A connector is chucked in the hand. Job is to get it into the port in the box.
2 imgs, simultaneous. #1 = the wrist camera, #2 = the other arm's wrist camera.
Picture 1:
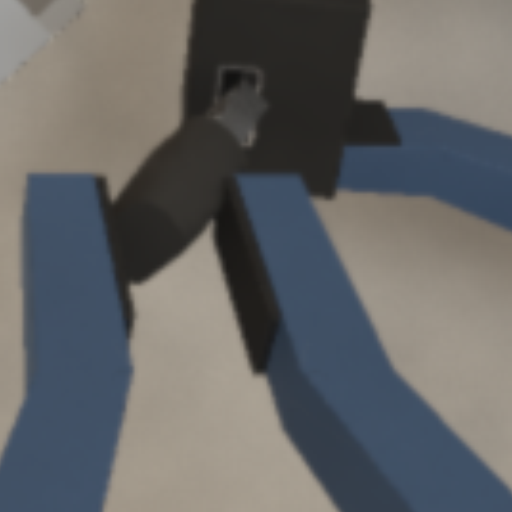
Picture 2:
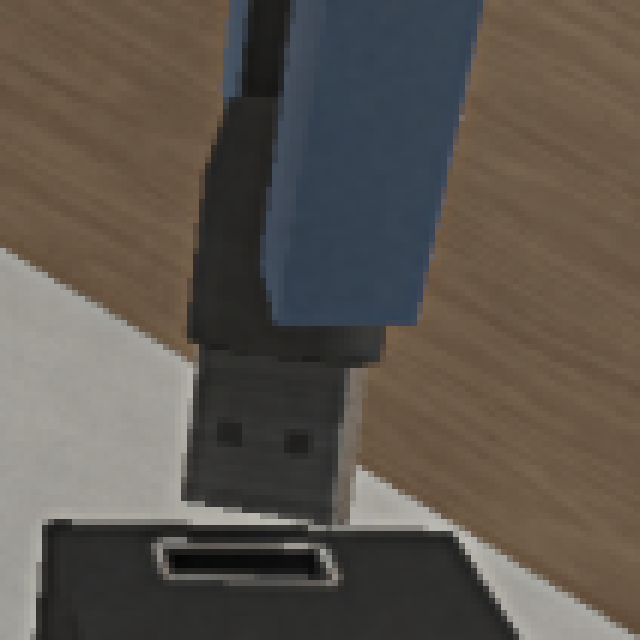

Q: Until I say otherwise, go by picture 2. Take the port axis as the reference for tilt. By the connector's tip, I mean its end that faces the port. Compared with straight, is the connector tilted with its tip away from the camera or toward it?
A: It's tilted with its tip toward the camera.

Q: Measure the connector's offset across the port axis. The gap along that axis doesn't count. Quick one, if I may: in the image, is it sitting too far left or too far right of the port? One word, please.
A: right

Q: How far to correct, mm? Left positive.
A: 0.9 mm

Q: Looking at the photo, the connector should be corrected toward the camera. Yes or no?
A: Yes
